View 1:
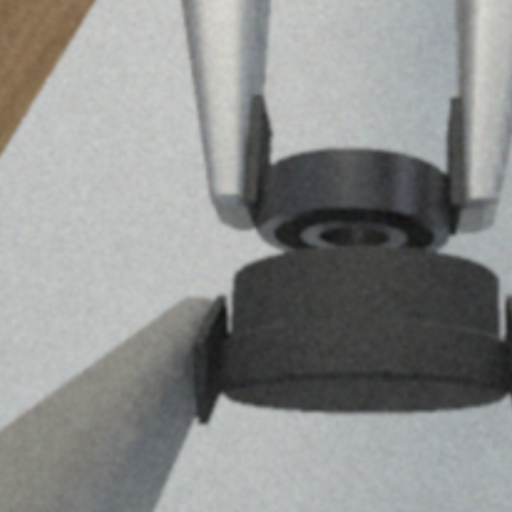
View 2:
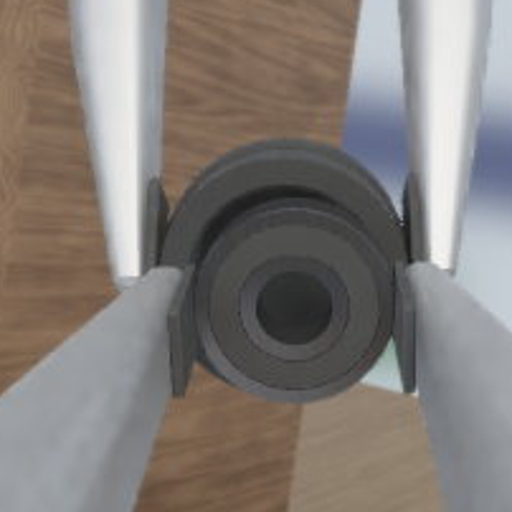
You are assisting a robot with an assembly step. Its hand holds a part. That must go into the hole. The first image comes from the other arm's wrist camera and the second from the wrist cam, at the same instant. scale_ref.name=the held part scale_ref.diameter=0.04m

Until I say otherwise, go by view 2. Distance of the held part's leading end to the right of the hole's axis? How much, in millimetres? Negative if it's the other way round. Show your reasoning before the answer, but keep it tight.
Leading end at [295, 291], hole at [284, 280]
Gap along the axis ≈ 9.6 mm
Pushed straight in, it lands at [295, 279]
Its miss has a component of 11.6 px to the right
Scale that way ≈ 4.57 px/mm
Offset = 11.6 / 4.57 = 2.5 mm
Answer: 2.5
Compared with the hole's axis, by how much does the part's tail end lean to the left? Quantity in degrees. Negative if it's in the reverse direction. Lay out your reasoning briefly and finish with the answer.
Leading end at [295, 291]
10 mm back along its center line: [294, 305]
If it were straight, that would be at [295, 305]
The difference has a component of 0.7 px to the left
At about 5.03 px/mm, that's 0.7 / 5.03 = 0.1 mm
Its tail end leans asin(0.1 / 10) = 1° that way, so its leading end points to the right
Answer: 1
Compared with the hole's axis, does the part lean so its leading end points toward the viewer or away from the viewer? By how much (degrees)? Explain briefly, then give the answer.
If it were straight, the part would be seen about 16° from end-on
It's seen about 16° from end-on
Its tail end leans 16 - 16 = 0°
Answer: 0 degrees
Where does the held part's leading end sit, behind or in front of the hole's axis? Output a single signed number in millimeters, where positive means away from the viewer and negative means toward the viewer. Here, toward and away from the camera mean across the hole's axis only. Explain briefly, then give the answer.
View 2: leading end at [295, 291], hole at [284, 280]
View 1: leading end at [354, 237], hole at [366, 282]
Let g be the gap along the axis, d the offset away from view 2's camera, and s the offset to the right in view 2
s ≈ 2.6 mm
In view 2 it looks 2.1 mm out along the axis: 0.26 g + 0.96 d - 0.02 s = 2.1
In view 1 it looks 9.3 mm out along the axis: 0.97 g - 0.24 d - 0.03 s = 9.3
Solving: g = 9.6 mm, d = -0.4 mm
Answer: -0.4
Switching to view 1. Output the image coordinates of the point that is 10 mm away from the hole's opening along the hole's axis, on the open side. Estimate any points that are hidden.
[366, 236]
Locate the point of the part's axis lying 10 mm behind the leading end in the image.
[355, 192]
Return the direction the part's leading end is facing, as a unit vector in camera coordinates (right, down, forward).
[-0.01, 0.96, -0.28]
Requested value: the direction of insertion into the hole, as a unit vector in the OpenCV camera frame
[0.00, 0.96, -0.29]
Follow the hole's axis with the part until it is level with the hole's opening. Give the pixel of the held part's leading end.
[353, 282]
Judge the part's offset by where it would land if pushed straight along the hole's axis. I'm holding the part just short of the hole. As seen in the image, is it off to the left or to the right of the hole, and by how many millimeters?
To the left, 2.6 mm
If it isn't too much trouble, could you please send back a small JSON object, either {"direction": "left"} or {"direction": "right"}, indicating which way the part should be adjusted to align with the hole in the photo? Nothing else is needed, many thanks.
{"direction": "right"}
